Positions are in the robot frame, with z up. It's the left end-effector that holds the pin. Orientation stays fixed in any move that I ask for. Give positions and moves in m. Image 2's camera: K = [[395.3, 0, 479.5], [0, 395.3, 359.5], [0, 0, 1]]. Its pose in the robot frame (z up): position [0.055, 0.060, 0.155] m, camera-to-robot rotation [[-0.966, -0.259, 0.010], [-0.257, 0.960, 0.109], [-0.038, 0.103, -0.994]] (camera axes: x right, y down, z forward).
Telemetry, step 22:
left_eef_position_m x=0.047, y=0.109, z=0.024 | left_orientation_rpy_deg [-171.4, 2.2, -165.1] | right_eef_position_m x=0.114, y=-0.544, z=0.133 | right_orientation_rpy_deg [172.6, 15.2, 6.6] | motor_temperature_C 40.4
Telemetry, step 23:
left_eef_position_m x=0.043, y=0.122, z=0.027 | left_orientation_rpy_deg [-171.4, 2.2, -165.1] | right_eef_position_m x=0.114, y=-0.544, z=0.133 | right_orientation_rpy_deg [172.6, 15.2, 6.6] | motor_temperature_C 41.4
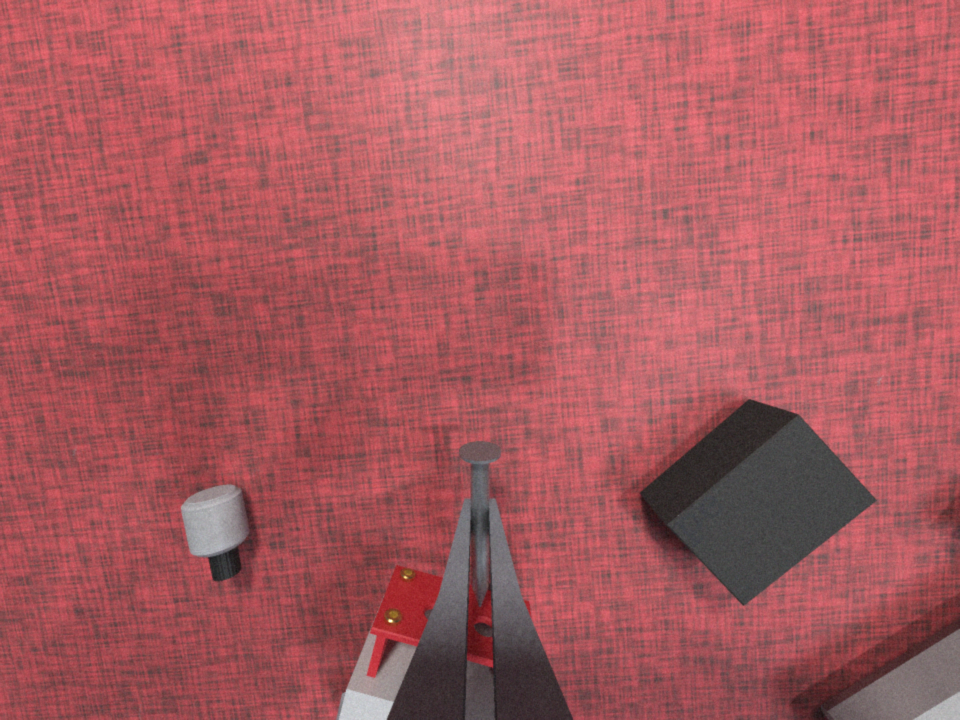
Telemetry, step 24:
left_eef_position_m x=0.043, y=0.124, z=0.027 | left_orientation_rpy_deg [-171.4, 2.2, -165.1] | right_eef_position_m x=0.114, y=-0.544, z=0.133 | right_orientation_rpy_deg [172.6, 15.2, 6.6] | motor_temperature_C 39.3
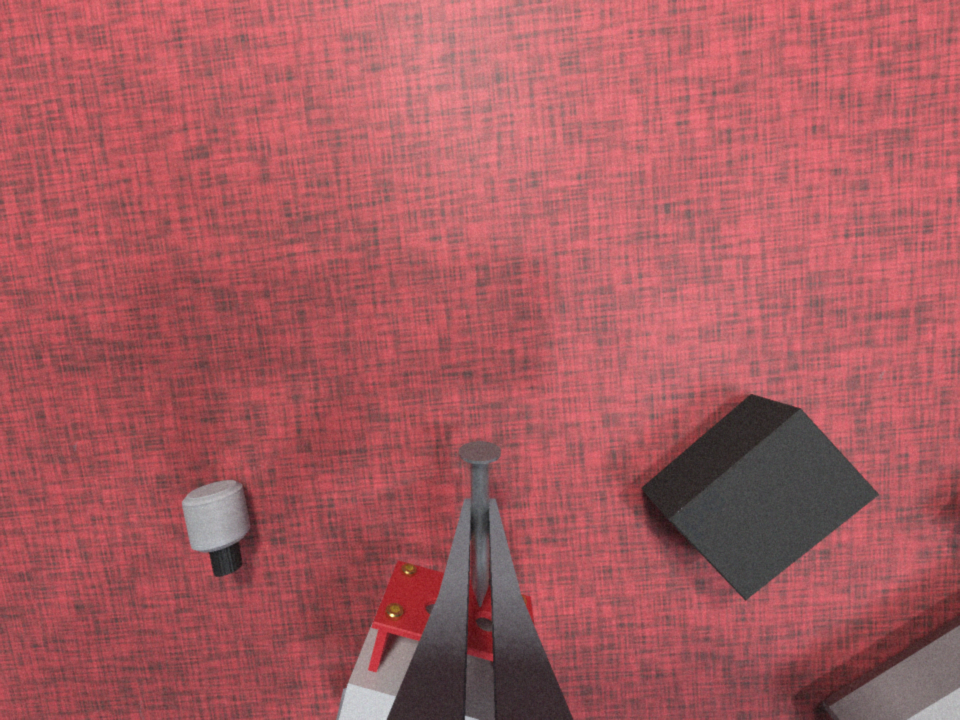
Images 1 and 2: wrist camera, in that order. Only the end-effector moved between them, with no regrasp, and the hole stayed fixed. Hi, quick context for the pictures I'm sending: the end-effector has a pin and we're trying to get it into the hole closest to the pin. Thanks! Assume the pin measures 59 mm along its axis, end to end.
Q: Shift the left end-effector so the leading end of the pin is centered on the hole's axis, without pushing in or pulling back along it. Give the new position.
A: x=0.039, y=0.124, z=0.027

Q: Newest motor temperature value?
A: 39.3 C

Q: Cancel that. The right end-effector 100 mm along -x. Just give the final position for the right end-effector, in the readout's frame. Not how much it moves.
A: x=0.014, y=-0.544, z=0.133
